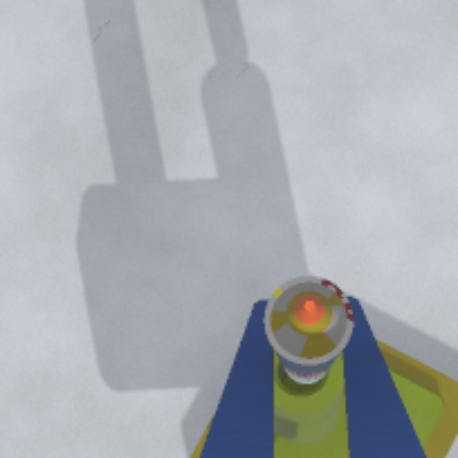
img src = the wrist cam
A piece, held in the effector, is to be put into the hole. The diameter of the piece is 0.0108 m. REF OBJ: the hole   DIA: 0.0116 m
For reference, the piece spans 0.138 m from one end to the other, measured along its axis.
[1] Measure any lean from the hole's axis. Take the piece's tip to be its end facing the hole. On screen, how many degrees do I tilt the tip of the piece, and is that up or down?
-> 9°, down
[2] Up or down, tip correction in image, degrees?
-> Down 9°
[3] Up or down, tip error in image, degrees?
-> Up 9°
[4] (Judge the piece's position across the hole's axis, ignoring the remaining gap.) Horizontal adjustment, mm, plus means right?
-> -1.4 mm
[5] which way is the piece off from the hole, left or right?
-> right
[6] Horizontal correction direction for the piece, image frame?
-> left
